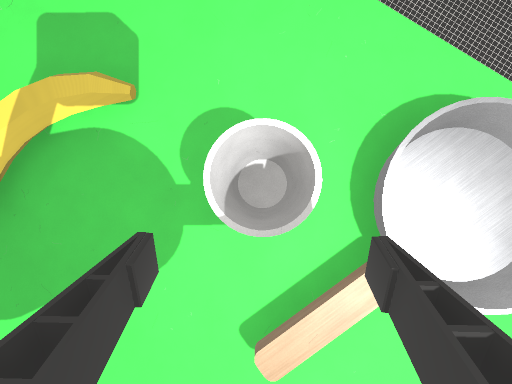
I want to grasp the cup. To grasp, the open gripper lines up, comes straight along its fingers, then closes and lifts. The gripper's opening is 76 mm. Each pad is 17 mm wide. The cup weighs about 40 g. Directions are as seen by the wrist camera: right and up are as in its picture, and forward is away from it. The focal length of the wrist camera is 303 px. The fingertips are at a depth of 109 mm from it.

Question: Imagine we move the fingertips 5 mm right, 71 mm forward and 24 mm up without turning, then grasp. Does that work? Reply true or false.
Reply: true

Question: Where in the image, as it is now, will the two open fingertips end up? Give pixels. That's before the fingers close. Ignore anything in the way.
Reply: (204, 188) and (332, 189)

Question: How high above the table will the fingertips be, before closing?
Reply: 49 mm

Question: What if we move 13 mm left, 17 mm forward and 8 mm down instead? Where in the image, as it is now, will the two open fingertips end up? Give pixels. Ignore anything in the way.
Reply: (138, 264) and (320, 268)

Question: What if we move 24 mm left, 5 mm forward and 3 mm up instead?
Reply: (97, 242) and (298, 245)
